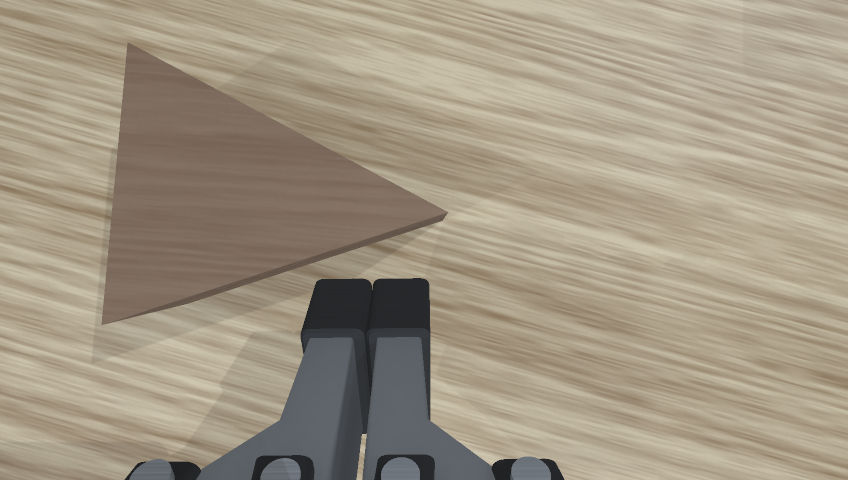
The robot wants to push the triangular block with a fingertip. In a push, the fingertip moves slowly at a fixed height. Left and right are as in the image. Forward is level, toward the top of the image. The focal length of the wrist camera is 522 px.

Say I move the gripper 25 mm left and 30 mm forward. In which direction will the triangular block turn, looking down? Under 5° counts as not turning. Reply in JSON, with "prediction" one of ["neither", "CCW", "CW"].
{"prediction": "CCW"}
